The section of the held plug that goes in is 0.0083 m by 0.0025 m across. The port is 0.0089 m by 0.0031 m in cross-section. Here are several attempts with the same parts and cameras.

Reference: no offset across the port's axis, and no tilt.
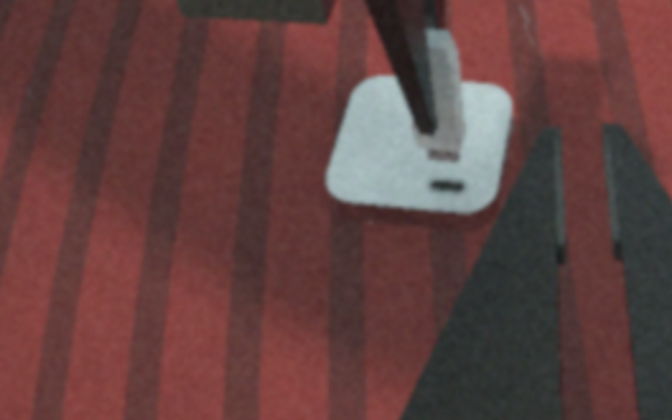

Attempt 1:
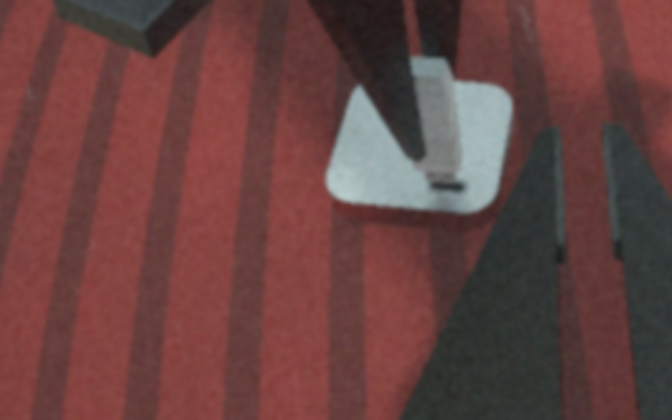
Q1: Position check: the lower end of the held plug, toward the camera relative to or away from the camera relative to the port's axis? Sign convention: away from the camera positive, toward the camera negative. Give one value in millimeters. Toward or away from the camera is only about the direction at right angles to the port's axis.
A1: -1.4
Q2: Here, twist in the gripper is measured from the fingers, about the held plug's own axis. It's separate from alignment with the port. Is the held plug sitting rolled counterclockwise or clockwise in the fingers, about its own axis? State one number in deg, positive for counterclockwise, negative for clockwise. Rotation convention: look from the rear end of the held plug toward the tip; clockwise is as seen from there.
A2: +22
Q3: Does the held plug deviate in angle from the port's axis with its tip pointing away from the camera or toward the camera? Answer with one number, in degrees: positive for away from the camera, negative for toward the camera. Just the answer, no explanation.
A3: +1
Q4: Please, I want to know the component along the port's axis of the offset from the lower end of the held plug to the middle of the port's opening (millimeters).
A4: 5.1 mm

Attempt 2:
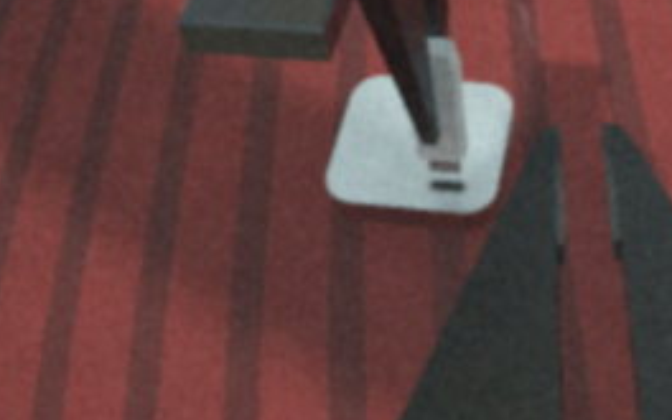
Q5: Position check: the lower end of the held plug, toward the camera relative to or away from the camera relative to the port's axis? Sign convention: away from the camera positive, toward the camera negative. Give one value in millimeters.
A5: -1.4
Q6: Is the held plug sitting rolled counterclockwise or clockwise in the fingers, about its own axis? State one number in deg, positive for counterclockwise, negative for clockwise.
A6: 0
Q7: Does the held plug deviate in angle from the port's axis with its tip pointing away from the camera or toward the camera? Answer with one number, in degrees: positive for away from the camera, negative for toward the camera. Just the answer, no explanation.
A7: -2
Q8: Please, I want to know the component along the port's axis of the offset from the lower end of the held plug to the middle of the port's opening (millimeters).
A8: 8.7 mm

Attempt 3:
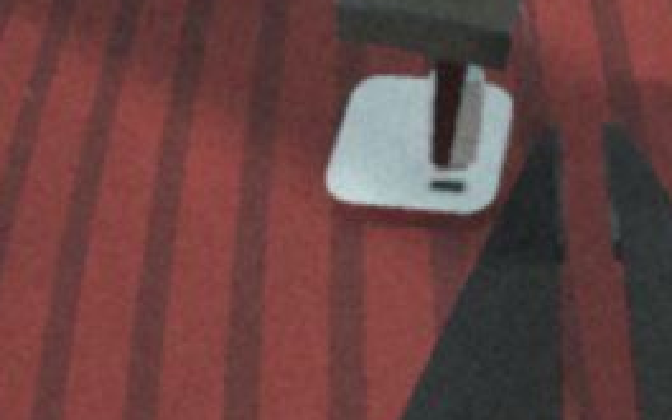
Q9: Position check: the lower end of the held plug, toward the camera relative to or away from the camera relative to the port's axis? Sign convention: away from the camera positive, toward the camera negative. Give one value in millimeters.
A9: -4.7
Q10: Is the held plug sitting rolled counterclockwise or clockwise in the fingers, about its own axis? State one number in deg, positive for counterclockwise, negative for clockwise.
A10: +14
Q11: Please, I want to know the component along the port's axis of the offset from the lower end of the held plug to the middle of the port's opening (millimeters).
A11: 13.5 mm

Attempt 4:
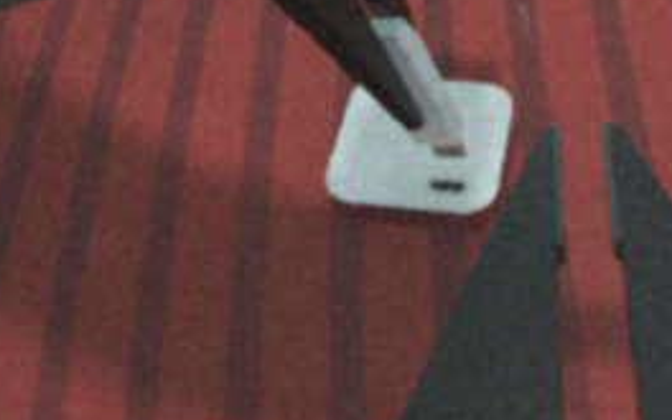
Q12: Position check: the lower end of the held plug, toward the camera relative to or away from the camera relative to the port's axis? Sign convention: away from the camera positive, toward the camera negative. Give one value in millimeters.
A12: -6.1
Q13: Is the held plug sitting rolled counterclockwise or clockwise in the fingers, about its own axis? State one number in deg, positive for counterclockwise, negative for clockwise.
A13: -8
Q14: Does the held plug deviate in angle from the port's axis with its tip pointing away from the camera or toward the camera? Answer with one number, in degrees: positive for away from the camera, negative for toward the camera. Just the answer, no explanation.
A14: -6
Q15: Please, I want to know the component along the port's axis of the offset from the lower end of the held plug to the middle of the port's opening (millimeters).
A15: 19.8 mm

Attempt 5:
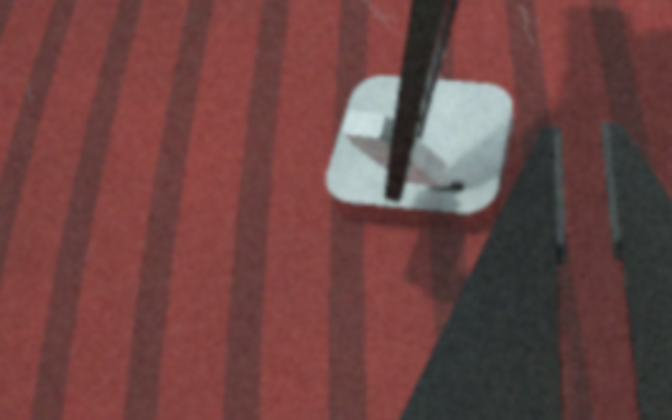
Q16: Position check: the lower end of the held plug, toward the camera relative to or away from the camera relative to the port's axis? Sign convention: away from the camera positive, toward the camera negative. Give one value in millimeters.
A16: -1.2
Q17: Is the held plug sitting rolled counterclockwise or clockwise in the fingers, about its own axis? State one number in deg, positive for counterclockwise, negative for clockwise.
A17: -19
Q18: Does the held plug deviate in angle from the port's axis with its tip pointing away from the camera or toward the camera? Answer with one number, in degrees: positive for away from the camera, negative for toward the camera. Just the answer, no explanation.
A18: +16
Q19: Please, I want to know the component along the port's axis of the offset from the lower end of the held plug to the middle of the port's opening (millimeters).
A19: 4.5 mm

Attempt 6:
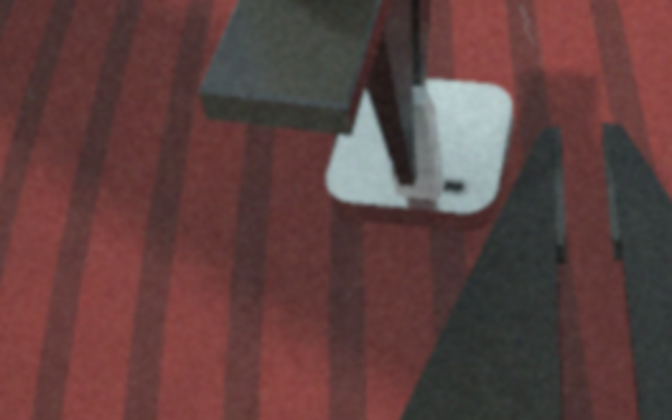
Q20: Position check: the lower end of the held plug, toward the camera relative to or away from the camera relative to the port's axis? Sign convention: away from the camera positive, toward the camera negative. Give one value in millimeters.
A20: -4.6
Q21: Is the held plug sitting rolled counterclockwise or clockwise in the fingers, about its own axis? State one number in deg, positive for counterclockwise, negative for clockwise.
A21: -1
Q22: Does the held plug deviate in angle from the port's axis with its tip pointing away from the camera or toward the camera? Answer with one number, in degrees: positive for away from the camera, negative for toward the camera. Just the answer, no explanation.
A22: 0
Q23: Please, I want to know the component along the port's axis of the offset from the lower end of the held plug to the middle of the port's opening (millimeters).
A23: 0.2 mm

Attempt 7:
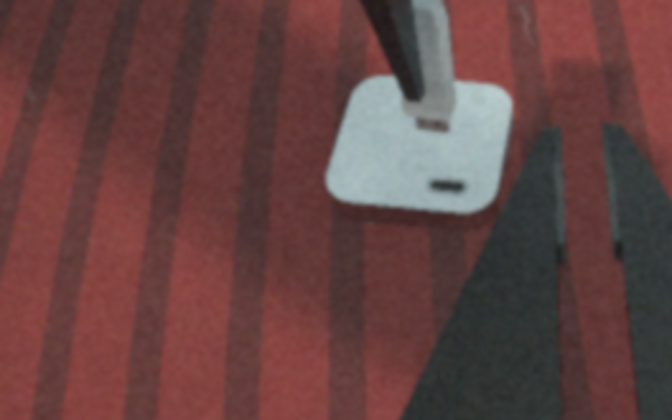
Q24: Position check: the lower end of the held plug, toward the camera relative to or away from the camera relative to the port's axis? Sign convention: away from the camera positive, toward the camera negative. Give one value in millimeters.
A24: +0.4
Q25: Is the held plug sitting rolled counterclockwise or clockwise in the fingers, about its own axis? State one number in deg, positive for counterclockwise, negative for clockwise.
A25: 0
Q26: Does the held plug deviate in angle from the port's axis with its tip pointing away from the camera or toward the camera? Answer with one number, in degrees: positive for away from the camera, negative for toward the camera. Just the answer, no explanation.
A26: 0
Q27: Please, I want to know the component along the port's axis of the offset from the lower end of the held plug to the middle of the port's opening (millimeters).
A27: 22.6 mm
